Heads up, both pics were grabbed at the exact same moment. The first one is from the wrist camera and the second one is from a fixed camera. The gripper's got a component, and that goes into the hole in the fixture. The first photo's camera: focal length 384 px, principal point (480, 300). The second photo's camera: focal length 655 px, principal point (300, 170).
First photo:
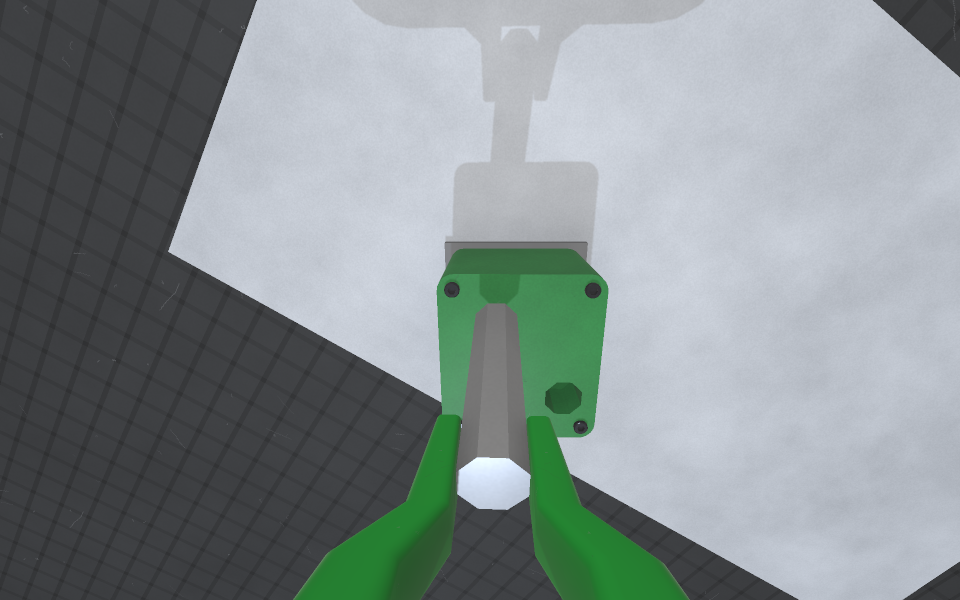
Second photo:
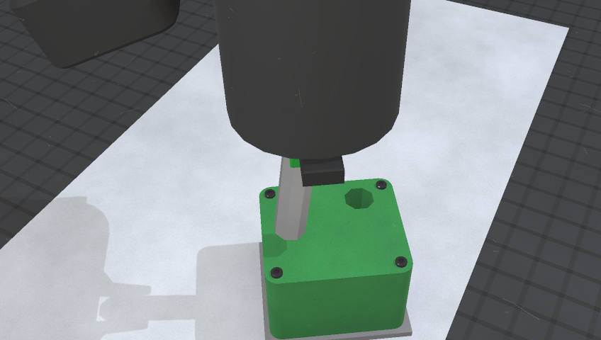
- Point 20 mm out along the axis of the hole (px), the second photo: (360, 169)
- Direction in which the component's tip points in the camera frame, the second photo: [-0.10, 0.71, 0.69]
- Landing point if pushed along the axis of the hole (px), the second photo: (290, 245)
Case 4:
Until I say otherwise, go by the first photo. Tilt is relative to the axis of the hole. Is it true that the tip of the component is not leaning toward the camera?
No
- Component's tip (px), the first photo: (496, 321)
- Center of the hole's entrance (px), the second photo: (359, 198)
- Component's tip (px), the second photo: (289, 228)
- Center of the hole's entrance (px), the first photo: (563, 398)
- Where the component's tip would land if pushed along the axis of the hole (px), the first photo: (496, 309)
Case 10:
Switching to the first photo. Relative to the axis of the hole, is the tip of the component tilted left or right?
Right
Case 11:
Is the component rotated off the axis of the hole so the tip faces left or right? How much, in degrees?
2° right
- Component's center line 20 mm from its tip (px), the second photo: (293, 198)
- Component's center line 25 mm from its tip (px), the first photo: (495, 366)
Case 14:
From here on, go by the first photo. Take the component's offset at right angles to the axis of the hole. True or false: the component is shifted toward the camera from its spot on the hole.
True
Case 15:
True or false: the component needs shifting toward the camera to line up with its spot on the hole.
False
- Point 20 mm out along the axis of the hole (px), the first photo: (573, 432)
